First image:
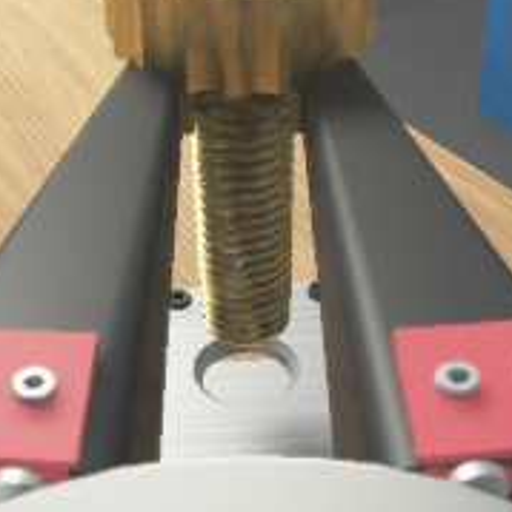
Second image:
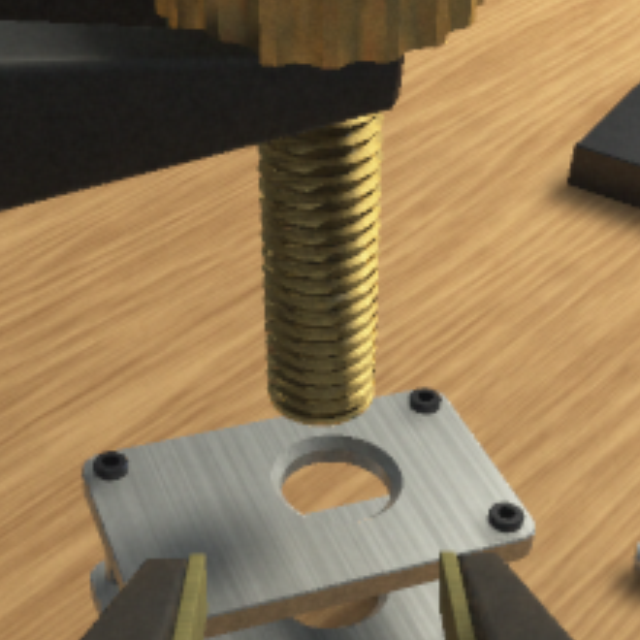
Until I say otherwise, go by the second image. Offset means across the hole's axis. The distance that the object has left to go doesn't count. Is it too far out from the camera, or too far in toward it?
Too far in toward the camera, 1.8 mm.
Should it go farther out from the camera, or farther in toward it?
Farther out from the camera, 1.8 mm.
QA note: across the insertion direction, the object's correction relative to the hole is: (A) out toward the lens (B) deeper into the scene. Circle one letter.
B
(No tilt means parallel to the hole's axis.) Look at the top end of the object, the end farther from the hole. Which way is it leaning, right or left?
Left
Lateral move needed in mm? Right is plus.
4.1 mm
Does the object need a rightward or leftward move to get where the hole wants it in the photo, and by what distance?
Rightward, 4.1 mm
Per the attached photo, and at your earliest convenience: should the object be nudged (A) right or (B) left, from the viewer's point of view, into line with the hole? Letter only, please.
A
